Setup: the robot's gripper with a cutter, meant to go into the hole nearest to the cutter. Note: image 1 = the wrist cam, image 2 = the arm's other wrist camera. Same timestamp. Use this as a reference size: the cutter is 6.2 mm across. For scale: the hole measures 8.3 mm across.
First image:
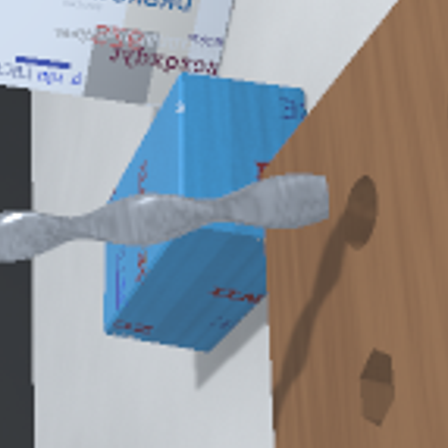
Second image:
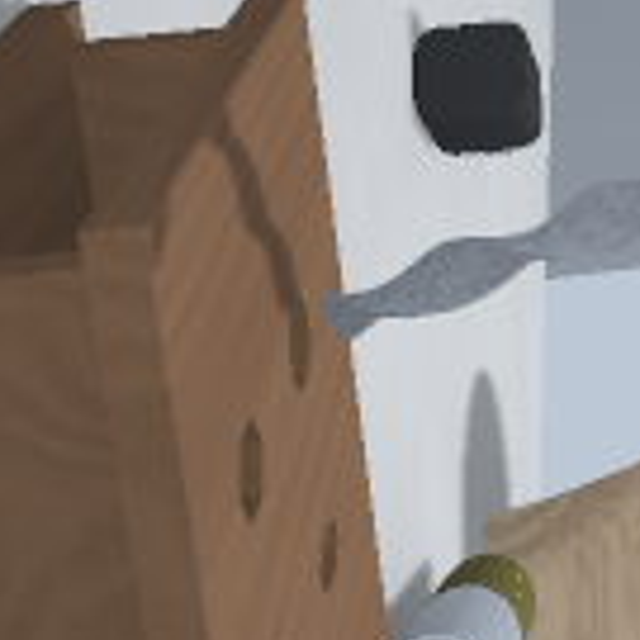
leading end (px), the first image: (326, 196)
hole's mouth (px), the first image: (360, 212)
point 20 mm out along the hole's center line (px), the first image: (171, 183)
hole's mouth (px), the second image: (299, 342)
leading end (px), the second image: (336, 317)
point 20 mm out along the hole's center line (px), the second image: (524, 314)
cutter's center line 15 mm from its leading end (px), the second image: (484, 262)
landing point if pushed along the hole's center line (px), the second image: (302, 321)
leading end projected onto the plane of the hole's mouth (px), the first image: (355, 201)
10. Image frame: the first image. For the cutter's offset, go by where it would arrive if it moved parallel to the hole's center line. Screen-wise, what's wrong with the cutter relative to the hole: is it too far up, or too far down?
It's too far up on the screen.
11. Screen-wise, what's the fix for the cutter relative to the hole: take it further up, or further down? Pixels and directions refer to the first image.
Take it further down on the screen.
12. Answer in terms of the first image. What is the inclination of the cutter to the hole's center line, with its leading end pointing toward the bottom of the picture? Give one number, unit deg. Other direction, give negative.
-17.8
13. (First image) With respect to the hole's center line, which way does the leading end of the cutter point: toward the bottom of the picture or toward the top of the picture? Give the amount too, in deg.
17.8 deg up
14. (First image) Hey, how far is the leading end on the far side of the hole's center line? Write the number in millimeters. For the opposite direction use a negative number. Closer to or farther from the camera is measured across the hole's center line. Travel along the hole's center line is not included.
+1.8
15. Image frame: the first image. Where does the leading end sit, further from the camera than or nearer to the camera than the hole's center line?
further
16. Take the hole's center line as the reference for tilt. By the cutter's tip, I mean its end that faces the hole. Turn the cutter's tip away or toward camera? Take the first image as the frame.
away
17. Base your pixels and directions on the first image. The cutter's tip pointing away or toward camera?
toward
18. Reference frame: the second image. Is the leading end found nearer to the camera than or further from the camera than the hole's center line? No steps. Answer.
further
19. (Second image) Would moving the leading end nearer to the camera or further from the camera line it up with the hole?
nearer
